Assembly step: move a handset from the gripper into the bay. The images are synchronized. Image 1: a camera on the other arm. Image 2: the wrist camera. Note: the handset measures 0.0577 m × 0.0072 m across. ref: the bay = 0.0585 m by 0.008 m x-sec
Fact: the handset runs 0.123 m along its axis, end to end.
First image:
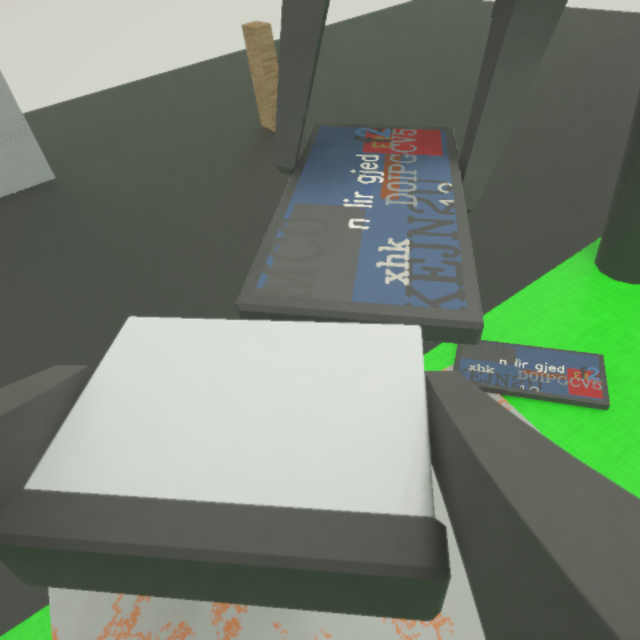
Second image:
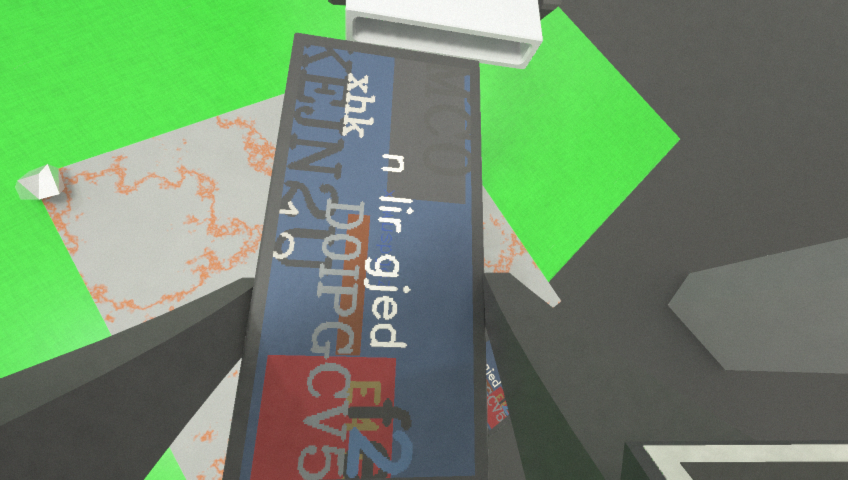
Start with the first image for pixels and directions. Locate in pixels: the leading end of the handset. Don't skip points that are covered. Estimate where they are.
[355, 327]
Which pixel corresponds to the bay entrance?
[273, 343]
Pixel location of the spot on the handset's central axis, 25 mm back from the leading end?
[363, 266]
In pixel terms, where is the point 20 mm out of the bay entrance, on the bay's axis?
[287, 289]
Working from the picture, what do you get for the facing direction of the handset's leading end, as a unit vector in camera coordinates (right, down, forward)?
[-0.14, 0.65, -0.74]
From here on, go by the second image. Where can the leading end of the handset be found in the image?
[389, 53]
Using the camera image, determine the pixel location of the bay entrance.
[444, 42]
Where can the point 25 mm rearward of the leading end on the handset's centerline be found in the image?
[385, 120]
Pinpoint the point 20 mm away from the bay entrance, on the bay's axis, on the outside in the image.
[446, 93]
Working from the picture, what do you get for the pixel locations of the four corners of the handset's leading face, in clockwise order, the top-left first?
[298, 32], [476, 60], [471, 71], [300, 45]
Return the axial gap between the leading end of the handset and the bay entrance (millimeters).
6.9
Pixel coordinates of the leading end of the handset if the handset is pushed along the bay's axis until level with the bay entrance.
[390, 35]
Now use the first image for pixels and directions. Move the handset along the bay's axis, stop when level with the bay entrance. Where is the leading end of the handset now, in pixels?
[353, 348]
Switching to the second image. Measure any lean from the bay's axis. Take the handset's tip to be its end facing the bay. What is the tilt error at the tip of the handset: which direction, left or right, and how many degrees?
Right, 2°
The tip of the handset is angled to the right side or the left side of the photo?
It is angled to the right side.
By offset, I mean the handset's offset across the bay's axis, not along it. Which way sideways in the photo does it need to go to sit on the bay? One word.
right
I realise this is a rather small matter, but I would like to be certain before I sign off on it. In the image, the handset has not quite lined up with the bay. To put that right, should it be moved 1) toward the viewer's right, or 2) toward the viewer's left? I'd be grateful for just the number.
1
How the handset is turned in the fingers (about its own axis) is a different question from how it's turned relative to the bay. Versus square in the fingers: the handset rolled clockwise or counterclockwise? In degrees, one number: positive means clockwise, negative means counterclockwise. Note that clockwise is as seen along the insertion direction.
12
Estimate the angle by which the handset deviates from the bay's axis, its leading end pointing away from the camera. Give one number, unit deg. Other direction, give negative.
1
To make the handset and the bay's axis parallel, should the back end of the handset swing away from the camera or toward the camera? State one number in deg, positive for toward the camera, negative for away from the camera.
-1
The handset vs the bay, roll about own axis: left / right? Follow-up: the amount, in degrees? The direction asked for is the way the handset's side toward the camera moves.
2° left
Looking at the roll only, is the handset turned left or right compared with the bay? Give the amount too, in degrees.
2° left
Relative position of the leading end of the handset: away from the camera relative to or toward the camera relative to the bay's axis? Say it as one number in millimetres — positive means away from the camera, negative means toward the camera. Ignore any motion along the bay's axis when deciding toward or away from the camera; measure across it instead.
-3.0
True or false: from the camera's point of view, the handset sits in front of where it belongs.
True
